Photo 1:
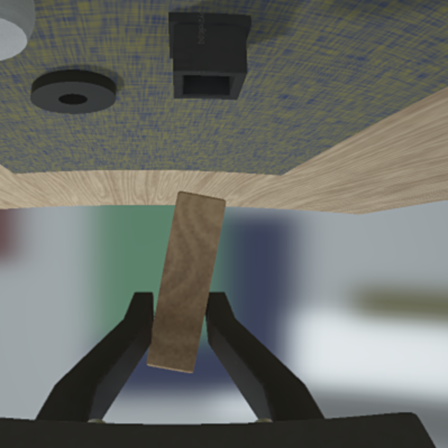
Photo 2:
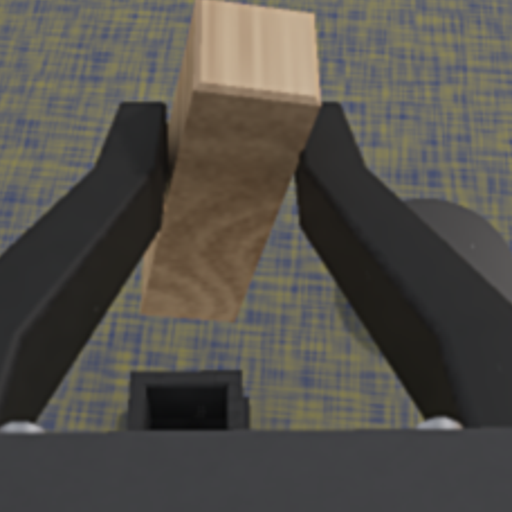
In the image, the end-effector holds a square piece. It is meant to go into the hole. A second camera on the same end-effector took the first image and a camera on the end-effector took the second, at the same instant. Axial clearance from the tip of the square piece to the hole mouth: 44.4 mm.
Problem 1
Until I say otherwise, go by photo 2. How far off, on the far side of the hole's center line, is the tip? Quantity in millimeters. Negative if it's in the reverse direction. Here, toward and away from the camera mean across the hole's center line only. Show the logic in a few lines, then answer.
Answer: Photo 2: tip at (188, 279), hole at (185, 424)
Photo 1: tip at (201, 198), hole at (207, 86)
Let g be the gap along the axis, d the offset away from photo 2's camera, and s the offset to the right in photo 2
s ≈ 3.3 mm
In photo 2 it looks 28.8 mm out along the axis: 0.37 g + 0.93 d - 0.02 s = 28.8
In photo 1 it looks 46.0 mm out along the axis: 0.91 g + 0.42 d + 0.01 s = 46.0
Solving: g = 44.3 mm, d = 13.4 mm
Final answer: 13.4

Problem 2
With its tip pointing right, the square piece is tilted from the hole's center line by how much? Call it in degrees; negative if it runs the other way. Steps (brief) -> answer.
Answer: Tip at (188, 279)
50 mm back along its center line: (232, 130)
If it were straight, that would be at (178, 130)
The difference has a component of 54.3 px right
At about 5.93 px/mm, that's 54.3 / 5.93 = 9.2 mm
Its tail end leans asin(9.2 / 50) = 11° that way, so its tip points left
Final answer: -11

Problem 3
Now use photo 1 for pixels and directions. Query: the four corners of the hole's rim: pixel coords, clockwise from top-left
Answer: (183, 75), (235, 77), (229, 96), (183, 95)

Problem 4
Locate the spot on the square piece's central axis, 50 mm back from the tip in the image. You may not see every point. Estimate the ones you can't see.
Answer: (178, 316)

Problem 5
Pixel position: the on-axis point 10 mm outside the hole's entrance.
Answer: (208, 108)

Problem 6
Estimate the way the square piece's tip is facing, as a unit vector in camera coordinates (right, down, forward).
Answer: [0.19, -0.98, -0.12]

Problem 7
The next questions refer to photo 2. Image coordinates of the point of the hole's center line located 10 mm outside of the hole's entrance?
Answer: (183, 407)

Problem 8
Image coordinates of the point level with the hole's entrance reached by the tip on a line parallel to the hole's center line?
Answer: (194, 370)

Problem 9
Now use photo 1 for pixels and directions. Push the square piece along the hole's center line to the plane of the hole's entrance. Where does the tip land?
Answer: (201, 99)

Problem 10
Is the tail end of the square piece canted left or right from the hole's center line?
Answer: left
